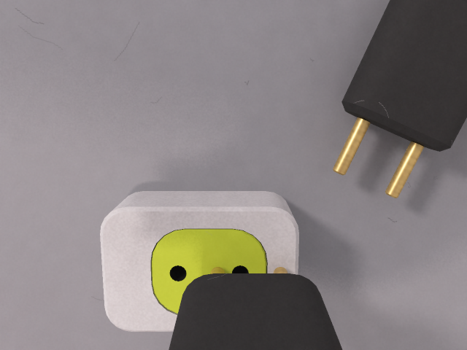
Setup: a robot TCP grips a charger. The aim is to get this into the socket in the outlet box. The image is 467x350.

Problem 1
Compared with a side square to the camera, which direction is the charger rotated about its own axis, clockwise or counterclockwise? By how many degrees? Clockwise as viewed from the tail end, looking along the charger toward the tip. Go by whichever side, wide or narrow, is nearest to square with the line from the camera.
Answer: 3.9° clockwise
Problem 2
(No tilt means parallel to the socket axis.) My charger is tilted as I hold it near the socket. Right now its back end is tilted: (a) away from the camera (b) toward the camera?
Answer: a
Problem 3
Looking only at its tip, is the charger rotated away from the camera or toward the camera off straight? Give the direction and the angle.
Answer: Toward the camera, 2.2°
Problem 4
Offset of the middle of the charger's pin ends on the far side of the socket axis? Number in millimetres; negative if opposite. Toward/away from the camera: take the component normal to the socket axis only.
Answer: -0.8
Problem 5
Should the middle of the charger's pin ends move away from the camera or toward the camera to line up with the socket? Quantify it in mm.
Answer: 0.8 mm away
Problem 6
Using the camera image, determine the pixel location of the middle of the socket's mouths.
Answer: (209, 273)
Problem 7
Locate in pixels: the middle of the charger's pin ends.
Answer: (249, 272)
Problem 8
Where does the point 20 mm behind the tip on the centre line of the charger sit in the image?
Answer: (251, 307)
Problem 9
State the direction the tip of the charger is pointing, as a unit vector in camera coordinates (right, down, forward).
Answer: [0.00, -0.22, 0.97]
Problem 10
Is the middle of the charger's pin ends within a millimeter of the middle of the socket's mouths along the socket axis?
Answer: Yes
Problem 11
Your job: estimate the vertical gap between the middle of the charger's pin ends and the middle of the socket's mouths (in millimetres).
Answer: 0.2
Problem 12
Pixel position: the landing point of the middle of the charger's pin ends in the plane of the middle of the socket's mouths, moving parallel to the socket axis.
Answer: (249, 272)
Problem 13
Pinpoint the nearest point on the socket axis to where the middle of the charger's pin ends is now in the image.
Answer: (209, 273)
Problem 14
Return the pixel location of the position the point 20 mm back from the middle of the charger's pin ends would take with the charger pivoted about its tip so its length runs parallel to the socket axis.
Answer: (251, 304)
